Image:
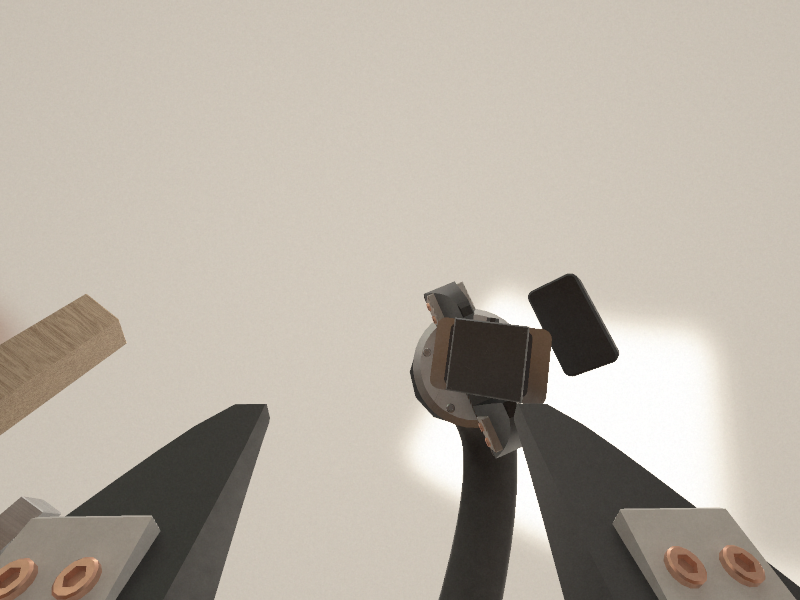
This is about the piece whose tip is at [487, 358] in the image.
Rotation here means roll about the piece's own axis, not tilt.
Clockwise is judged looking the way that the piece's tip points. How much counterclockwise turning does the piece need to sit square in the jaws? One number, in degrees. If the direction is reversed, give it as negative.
-32

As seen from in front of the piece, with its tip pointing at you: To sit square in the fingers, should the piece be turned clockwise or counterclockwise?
Counterclockwise

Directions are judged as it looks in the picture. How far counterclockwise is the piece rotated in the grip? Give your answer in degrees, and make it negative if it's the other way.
-32
